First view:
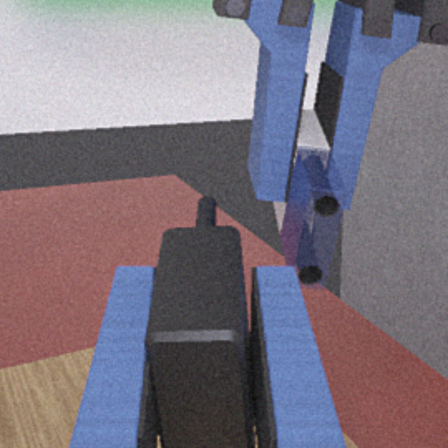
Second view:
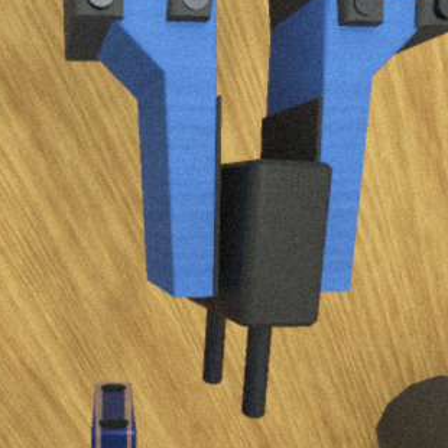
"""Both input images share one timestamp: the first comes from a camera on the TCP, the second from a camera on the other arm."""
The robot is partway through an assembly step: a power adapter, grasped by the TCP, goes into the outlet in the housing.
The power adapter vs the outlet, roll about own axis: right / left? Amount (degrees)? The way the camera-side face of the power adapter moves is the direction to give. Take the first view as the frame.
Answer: 13° left

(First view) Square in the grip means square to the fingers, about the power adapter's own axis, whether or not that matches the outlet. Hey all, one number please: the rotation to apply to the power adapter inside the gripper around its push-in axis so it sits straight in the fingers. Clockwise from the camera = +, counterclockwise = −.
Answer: 5°

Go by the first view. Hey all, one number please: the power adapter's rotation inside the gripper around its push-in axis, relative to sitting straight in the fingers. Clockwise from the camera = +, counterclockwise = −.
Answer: -5°

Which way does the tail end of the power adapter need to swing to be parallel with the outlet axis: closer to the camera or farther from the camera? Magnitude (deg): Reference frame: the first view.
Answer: 1° farther

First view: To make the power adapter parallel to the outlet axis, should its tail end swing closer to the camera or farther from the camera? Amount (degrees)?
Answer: 1° farther

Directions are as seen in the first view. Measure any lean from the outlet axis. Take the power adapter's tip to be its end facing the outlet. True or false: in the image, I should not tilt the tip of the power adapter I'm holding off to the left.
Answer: False

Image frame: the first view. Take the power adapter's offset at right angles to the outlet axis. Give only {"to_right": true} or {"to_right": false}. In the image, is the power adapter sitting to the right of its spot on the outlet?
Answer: {"to_right": false}

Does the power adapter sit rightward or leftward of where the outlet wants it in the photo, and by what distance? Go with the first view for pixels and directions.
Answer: Leftward, 24 mm

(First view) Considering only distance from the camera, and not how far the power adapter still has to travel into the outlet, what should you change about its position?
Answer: Move it farther from the camera

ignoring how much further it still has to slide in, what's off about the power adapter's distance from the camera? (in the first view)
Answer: it's too close

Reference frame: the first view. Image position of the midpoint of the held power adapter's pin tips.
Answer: [211, 238]

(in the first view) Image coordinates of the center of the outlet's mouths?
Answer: [318, 241]

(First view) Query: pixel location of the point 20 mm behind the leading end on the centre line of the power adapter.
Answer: [208, 301]

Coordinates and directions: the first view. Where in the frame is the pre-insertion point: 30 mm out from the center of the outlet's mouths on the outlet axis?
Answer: [347, 344]

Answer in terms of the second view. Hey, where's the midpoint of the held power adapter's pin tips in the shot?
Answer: [230, 397]

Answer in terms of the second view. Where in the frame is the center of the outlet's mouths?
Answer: [113, 403]

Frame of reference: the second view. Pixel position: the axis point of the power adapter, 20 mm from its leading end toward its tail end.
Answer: [237, 302]

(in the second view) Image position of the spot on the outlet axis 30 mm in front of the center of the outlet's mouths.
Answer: [111, 257]

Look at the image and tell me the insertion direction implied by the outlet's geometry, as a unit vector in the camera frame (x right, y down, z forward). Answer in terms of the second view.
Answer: [0.01, 0.99, 0.16]

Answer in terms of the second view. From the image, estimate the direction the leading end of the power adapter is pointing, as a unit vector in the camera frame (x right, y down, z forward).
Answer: [-0.03, 0.99, 0.16]

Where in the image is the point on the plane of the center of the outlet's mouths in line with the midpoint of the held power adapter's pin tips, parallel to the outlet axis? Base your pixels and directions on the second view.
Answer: [230, 398]

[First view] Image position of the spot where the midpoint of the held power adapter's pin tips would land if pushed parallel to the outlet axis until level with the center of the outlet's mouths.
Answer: [211, 238]
